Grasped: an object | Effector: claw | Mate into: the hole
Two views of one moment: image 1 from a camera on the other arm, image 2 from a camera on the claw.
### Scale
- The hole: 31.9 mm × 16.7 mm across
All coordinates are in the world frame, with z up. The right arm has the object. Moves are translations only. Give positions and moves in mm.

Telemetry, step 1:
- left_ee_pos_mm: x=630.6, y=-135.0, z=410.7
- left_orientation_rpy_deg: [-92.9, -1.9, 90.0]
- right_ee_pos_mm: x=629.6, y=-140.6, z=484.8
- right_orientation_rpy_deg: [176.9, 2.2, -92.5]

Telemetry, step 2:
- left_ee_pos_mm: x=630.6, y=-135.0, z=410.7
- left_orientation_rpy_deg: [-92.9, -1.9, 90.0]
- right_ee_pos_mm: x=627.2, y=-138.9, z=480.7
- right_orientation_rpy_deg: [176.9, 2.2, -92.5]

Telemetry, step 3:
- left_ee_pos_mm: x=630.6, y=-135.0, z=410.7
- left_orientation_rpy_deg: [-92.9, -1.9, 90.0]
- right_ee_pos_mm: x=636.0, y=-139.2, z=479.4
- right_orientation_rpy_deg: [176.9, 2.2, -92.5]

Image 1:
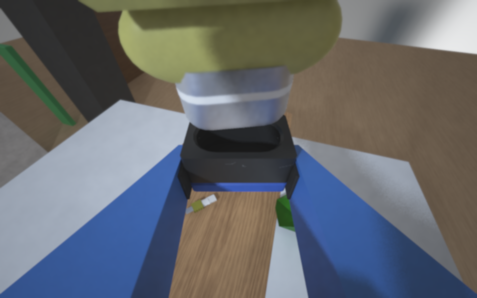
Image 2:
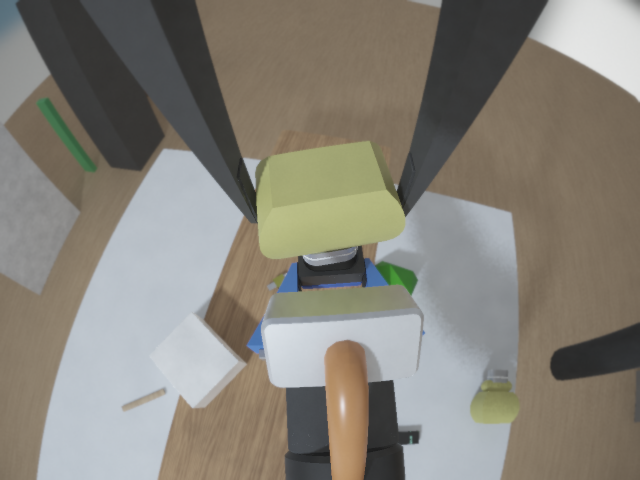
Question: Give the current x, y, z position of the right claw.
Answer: x=636.0, y=-139.2, z=479.4
